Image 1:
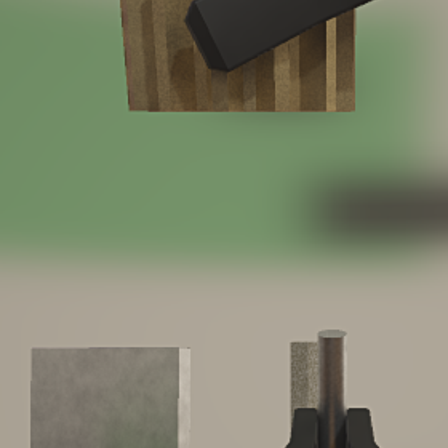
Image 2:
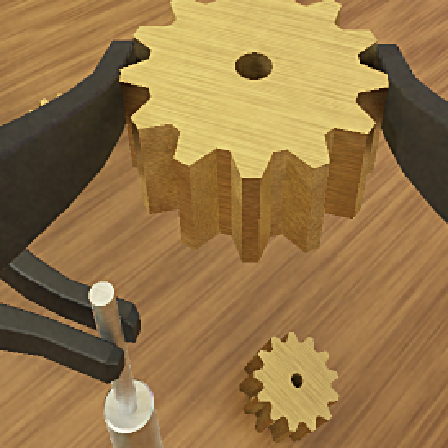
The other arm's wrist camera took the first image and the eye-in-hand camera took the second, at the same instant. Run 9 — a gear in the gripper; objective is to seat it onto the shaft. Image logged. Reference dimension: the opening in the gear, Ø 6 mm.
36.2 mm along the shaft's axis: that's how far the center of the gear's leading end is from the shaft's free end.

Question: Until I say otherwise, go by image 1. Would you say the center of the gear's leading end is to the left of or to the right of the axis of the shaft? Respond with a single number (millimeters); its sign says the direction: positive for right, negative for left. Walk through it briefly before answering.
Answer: Leading end at (243, 111), shaft at (332, 333)
Gap along the axis ≈ 36.2 mm
Pushed straight on, it lands at (250, 297)
Its miss has a component of 80.5 px left
Scale that way ≈ 5.31 px/mm
Offset = 80.5 / 5.31 = 15.2 mm
=> -15.2
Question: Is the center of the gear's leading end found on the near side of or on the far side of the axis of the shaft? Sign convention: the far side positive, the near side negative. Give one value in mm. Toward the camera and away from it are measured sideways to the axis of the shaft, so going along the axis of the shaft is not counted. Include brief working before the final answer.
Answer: Image 1: leading end at (243, 111), shaft at (332, 333)
Image 2: leading end at (252, 151), shaft at (101, 293)
Let g be the gap along the axis, d the offset away from image 1's camera, and s the offset to the right in image 1
s ≈ -15.2 mm
In image 1 it looks 42.2 mm out along the axis: 0.96 g + 0.28 d + 0.02 s = 42.2
In image 2 it looks 30.9 mm across the axis (right is positive): 0.81 d - 0.59 s = 30.9
Solving: g = 36.4 mm, d = 27.1 mm
=> 27.1
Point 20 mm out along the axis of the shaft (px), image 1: (332, 216)
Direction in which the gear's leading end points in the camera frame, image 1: [0.00, 0.95, 0.31]
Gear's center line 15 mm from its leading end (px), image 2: (253, 95)
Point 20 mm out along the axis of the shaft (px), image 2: (88, 239)
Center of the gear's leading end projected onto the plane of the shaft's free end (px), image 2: (251, 259)
